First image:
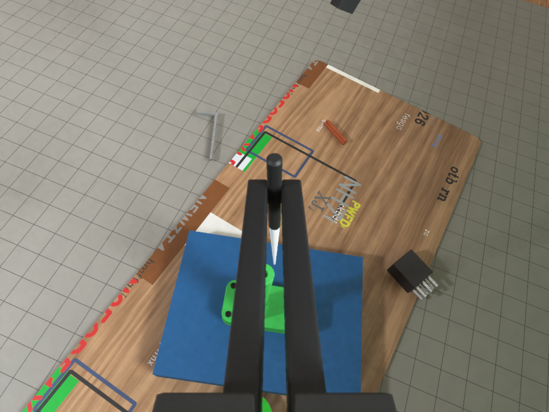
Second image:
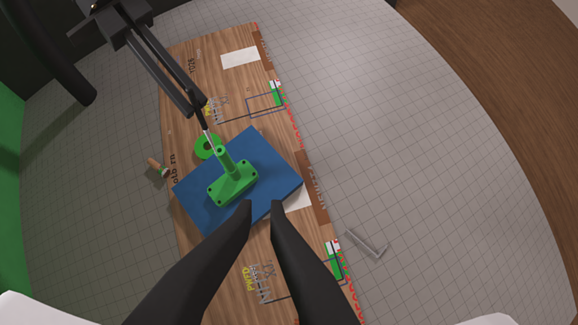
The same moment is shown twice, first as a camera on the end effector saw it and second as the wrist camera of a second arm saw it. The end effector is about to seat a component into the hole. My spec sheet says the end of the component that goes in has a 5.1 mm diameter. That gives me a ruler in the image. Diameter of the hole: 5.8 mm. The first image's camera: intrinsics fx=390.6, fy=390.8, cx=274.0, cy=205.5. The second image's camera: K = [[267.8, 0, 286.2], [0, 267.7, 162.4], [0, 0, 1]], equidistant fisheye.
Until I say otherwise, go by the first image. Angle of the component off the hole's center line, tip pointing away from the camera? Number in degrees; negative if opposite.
2
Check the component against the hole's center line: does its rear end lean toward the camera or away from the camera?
Toward
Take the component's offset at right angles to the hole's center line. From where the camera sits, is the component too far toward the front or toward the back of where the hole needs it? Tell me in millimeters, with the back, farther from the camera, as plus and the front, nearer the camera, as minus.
+6 mm
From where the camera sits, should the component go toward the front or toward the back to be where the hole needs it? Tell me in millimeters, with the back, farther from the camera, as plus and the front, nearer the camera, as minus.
-6 mm
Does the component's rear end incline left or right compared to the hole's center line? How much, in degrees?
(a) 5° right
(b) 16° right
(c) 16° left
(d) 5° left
d
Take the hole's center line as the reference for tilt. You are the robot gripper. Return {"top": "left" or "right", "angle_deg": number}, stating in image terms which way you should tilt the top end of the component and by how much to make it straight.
{"top": "right", "angle_deg": 5}
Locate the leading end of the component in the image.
[274, 263]
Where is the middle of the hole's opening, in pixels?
[263, 273]
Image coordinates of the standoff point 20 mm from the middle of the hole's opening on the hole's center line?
[265, 261]
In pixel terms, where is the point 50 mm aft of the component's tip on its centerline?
[274, 228]
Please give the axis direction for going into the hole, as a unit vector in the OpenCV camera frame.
[-0.09, 0.48, 0.87]
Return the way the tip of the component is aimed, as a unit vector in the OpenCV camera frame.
[0.00, 0.46, 0.89]
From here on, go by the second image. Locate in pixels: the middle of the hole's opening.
[219, 150]
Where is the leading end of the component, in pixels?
[217, 156]
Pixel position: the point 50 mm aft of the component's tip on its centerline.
[206, 130]
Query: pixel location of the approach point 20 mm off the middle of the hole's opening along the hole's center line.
[214, 142]
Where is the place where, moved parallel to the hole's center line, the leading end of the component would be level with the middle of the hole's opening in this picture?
[218, 157]
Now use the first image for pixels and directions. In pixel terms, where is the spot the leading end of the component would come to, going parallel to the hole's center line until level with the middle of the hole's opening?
[274, 265]
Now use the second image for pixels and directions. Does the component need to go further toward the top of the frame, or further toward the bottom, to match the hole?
Further toward the top
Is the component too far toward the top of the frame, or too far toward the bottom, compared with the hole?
Too far toward the bottom
